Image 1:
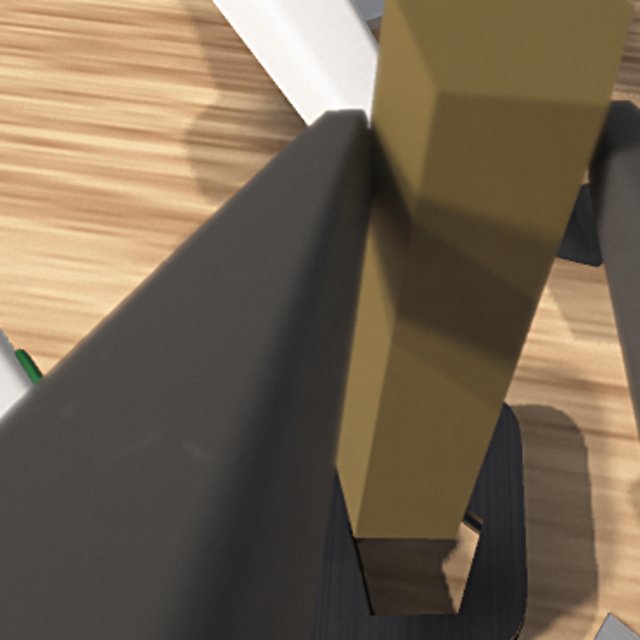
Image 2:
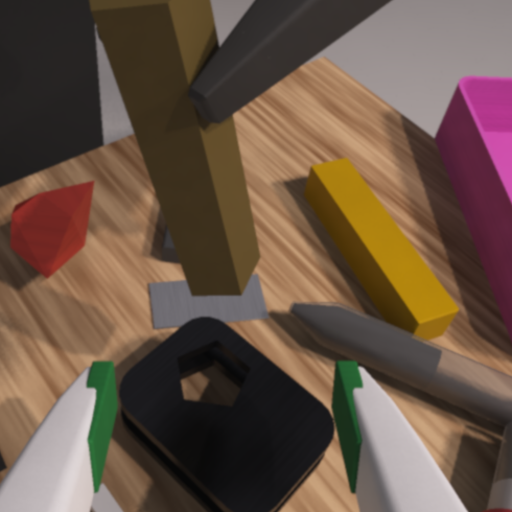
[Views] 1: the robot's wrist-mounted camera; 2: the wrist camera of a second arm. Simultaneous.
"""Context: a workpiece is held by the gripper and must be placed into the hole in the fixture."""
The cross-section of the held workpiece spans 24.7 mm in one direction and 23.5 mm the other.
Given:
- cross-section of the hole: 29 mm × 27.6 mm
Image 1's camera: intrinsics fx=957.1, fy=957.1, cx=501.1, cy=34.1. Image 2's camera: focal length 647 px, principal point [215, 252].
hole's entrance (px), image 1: [415, 546]
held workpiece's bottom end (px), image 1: [406, 468]
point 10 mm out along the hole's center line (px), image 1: [411, 537]
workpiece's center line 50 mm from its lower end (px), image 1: [450, 290]
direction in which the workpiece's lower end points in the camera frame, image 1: [-0.17, 0.74, 0.65]
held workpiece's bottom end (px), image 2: [220, 267]
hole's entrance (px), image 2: [212, 373]
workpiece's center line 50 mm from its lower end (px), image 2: [186, 148]
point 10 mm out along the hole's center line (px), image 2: [214, 360]
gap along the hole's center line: 62.8 mm
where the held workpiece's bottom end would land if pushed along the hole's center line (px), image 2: [206, 368]
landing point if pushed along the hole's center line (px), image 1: [429, 547]
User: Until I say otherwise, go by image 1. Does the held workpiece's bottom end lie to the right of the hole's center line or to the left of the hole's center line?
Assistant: right
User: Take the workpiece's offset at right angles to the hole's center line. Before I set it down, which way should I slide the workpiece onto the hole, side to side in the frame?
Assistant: Left
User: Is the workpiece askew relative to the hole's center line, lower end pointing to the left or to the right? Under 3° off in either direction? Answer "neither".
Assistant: left
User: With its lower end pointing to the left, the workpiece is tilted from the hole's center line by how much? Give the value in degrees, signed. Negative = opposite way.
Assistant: +10
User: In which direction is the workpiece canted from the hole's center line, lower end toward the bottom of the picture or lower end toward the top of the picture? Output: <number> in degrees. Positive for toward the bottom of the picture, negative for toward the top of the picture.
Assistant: +10
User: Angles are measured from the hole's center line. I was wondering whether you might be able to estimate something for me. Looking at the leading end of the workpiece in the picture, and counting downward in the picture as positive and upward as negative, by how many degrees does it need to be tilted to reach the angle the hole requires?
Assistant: -10°
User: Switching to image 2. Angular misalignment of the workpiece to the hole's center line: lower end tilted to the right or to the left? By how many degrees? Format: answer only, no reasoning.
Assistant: right, 14°
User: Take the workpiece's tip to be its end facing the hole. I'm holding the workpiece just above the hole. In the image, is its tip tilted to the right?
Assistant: Yes
